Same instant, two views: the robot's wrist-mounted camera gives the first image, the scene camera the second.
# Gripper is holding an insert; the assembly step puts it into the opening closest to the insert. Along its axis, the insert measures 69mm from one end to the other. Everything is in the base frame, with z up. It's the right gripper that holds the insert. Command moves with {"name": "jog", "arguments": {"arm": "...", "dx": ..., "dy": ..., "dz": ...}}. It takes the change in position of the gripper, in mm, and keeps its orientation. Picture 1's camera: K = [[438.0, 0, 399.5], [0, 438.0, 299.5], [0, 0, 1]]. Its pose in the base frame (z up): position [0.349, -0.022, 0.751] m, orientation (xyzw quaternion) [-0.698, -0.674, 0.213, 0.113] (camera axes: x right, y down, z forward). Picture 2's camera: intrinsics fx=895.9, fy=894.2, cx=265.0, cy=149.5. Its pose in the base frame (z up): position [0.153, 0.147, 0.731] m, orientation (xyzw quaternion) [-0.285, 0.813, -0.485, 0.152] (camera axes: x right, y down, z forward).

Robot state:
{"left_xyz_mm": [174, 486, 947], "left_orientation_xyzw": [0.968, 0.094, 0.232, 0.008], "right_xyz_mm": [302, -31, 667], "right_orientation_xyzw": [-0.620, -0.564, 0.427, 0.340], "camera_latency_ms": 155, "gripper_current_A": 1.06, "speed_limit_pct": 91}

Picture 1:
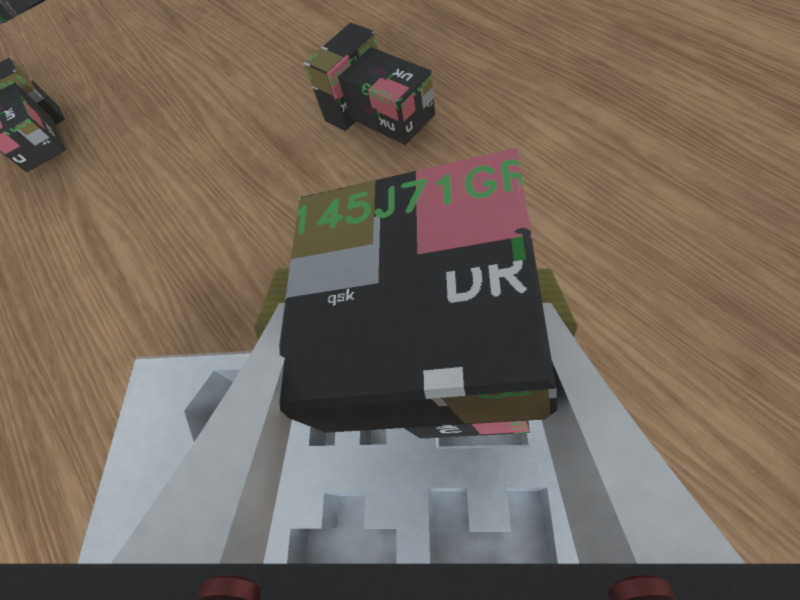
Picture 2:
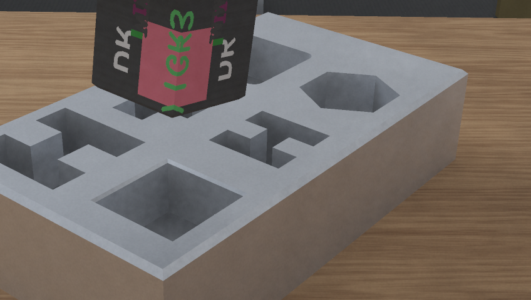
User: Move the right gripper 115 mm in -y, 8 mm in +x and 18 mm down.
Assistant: {"name": "jog", "arguments": {"arm": "right", "dx": 8, "dy": -115, "dz": -18}}
